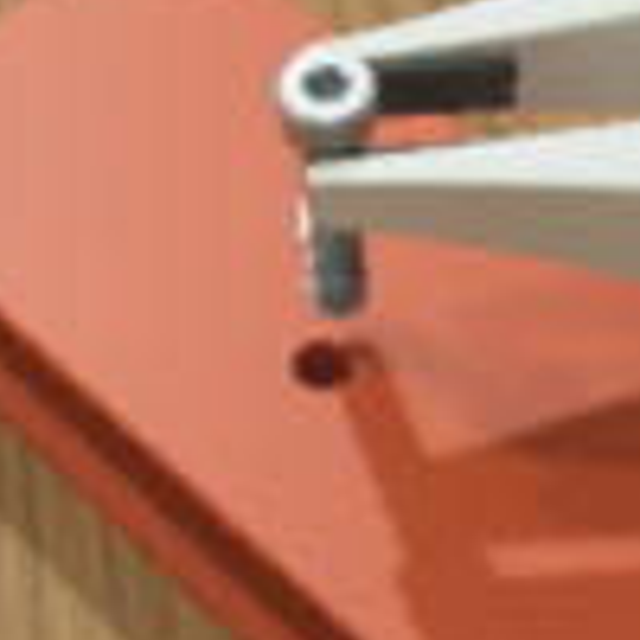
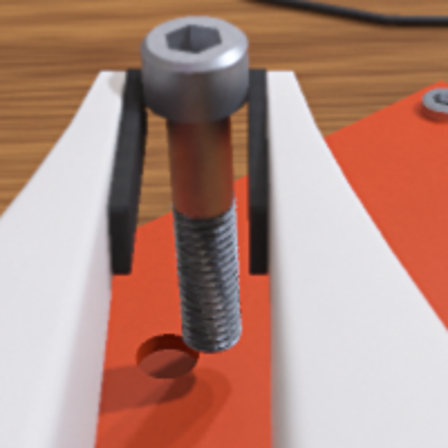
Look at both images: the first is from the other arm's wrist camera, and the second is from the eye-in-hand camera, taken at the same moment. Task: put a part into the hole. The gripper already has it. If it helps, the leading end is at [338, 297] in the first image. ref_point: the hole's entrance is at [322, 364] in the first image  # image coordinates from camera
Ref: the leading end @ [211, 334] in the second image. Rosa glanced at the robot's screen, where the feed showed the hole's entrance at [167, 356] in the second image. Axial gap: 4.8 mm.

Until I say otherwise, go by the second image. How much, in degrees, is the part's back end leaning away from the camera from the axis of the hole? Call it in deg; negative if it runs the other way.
+1
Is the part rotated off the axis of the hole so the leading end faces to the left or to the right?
Right
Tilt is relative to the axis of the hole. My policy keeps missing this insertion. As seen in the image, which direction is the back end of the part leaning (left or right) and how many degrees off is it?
Left, 2 degrees
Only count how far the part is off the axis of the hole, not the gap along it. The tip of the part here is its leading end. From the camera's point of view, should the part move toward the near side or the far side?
Toward the far side.
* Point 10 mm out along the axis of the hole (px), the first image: [320, 302]
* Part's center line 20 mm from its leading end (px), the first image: [331, 172]
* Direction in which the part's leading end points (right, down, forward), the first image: [0.08, 0.70, 0.71]
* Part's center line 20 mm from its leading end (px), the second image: [201, 165]
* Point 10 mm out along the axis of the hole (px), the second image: [164, 279]
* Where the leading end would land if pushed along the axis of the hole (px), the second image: [212, 370]
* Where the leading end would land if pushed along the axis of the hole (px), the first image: [339, 326]
